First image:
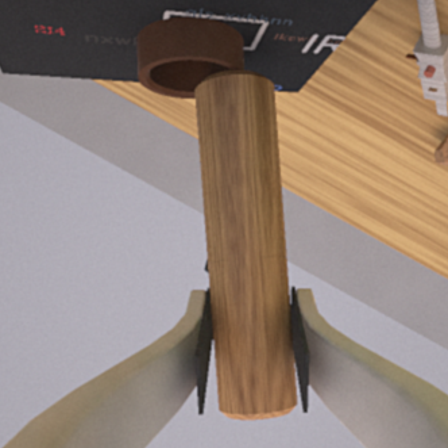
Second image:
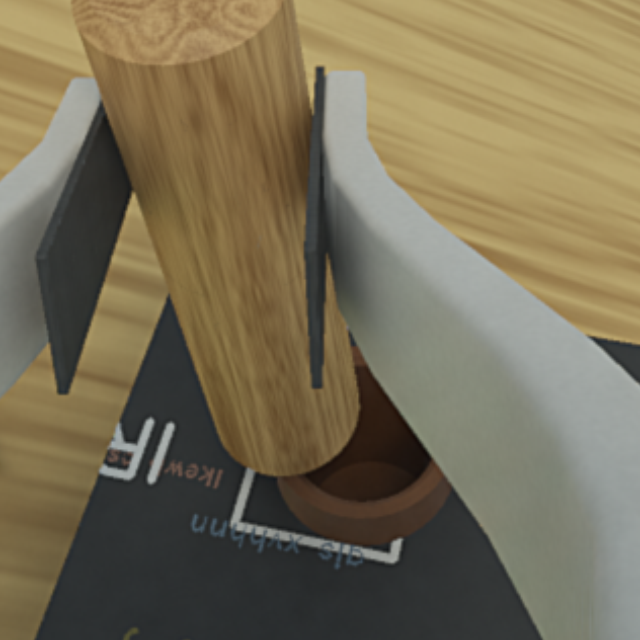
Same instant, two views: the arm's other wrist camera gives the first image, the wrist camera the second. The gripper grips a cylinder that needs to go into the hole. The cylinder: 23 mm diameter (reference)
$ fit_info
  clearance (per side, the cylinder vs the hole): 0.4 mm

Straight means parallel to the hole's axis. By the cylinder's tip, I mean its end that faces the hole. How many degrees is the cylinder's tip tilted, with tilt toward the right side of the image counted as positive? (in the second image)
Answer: 2°

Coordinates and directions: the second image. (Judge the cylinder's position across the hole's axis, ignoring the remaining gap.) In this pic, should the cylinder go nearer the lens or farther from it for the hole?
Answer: Nearer

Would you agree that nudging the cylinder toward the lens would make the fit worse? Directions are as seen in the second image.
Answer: No

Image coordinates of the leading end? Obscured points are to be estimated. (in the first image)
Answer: x=234, y=83

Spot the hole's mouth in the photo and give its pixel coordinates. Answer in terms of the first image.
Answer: x=191, y=79

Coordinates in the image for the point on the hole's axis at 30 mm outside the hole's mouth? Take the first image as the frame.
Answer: x=195, y=186

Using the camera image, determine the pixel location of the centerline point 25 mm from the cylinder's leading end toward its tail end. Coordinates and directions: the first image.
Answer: x=240, y=171

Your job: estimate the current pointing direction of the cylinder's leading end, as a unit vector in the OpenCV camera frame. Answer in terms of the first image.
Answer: [-0.07, -1.00, -0.01]

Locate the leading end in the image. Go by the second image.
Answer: x=288, y=414

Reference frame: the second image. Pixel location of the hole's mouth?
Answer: x=363, y=427

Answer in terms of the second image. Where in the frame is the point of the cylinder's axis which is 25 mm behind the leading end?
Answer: x=267, y=330

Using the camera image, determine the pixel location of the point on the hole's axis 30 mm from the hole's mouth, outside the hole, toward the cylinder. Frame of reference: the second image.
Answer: x=355, y=326

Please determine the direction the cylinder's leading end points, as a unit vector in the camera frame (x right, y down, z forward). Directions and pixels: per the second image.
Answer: [0.09, 0.66, 0.75]

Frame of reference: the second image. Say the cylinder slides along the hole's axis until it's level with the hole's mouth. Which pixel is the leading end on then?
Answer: x=288, y=415

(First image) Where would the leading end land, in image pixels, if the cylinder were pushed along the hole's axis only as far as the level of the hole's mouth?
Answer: x=234, y=82
